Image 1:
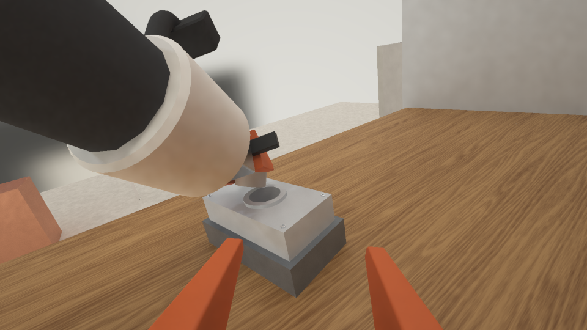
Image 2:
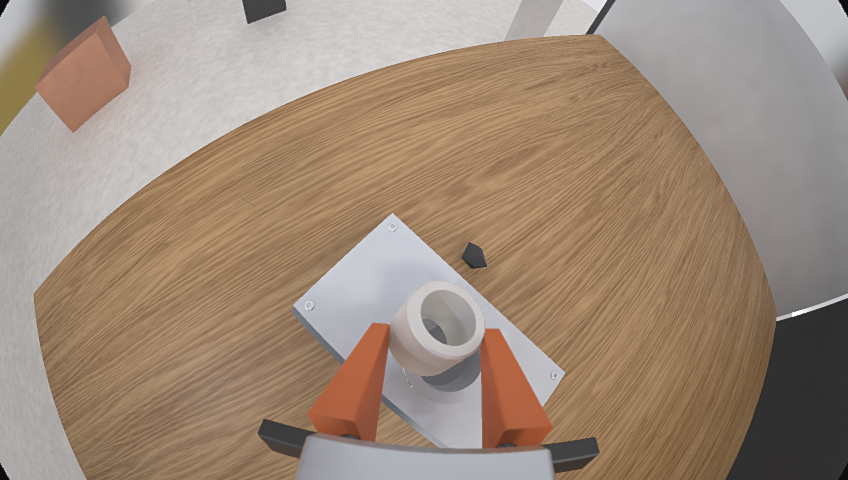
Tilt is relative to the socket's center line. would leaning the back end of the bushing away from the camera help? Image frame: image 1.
no

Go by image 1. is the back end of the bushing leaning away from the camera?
yes

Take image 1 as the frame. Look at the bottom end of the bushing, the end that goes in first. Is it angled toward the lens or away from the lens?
toward

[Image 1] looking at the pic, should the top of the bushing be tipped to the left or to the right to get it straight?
left

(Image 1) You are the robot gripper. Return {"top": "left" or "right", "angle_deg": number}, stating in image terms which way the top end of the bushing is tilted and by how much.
{"top": "right", "angle_deg": 18}

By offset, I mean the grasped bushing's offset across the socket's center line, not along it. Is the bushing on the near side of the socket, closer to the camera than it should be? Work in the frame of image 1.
No

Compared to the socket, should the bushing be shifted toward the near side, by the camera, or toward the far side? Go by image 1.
Toward the near side, 10.7 mm.

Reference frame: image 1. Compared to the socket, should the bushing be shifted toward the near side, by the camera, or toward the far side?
Toward the near side, 10.7 mm.

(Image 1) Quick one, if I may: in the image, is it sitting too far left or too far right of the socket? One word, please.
left

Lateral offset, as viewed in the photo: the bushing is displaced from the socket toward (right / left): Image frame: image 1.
Left

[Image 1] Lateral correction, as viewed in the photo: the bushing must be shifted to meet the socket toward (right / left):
Right
